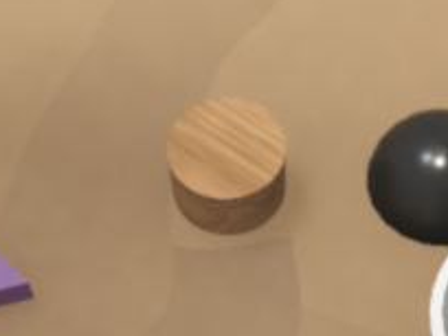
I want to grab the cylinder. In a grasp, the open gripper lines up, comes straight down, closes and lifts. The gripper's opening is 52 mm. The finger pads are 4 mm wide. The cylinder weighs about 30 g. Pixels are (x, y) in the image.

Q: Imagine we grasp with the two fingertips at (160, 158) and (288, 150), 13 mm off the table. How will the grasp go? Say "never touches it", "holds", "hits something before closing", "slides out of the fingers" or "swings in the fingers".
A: holds
